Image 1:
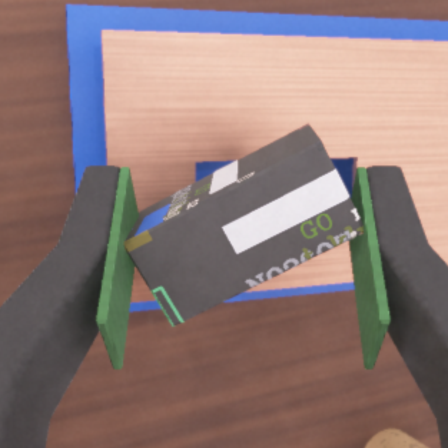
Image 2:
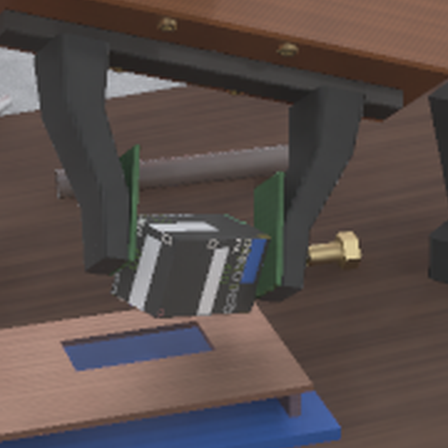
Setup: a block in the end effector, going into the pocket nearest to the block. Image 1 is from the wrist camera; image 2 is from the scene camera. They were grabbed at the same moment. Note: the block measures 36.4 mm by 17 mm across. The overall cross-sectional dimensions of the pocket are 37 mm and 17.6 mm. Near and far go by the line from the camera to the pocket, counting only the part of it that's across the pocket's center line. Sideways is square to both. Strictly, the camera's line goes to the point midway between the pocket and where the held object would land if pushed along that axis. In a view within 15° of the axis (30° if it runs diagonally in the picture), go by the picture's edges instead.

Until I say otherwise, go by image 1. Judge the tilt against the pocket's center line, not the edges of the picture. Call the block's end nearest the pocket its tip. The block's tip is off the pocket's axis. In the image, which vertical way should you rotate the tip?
Down

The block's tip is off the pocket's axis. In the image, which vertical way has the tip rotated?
Up

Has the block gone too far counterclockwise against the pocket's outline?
Yes

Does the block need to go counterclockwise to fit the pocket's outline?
No

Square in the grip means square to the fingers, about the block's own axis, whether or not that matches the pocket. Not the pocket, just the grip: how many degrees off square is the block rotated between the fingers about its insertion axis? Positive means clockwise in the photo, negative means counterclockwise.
-27.9°

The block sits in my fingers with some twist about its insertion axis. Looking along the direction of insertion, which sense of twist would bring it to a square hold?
Clockwise

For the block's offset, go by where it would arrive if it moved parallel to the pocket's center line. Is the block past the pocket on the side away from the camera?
No

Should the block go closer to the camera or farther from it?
Farther

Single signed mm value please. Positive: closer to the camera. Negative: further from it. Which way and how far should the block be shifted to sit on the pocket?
-10.9

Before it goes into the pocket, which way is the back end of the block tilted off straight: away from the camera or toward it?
The back end is tilted 14.5° toward the camera.
